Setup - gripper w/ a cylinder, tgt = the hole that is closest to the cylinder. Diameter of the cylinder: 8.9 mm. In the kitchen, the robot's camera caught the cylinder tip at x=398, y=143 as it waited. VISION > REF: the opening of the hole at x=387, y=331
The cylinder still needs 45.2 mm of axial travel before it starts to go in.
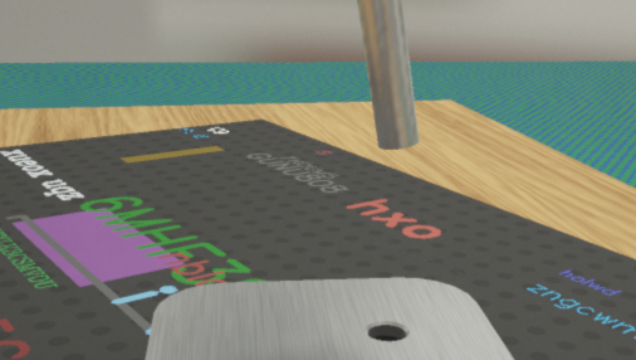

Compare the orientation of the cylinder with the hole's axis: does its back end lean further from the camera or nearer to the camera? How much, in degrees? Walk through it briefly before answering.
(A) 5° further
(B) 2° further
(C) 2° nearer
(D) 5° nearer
If it were straight, the cylinder would be seen about 76° from end-on
It's seen about 74° from end-on
Its back end leans 76 - 74 = 2° nearer to the camera, so its tip points further from the camera
=> C

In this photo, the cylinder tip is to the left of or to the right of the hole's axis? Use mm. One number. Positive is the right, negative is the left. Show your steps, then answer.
Tip at x=398, y=143, hole at x=387, y=331
Gap along the axis ≈ 45.2 mm
Pushed straight in, it lands at x=388, y=332
Its miss has a component of 1.6 px to the right
Scale that way ≈ 4.25 px/mm
Offset = 1.6 / 4.25 = 0.4 mm
=> +0.4

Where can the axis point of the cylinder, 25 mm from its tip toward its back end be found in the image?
x=382, y=24

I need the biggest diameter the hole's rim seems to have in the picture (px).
39 px

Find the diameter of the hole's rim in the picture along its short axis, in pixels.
18 px

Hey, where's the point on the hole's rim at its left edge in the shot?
x=367, y=330

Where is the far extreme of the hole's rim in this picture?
x=387, y=322

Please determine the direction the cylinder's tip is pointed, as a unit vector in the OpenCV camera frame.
[0.13, 0.90, 0.41]

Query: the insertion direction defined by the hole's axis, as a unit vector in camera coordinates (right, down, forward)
[-0.05, 0.93, 0.37]

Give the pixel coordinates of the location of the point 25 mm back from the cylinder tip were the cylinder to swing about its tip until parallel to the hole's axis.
x=404, y=22
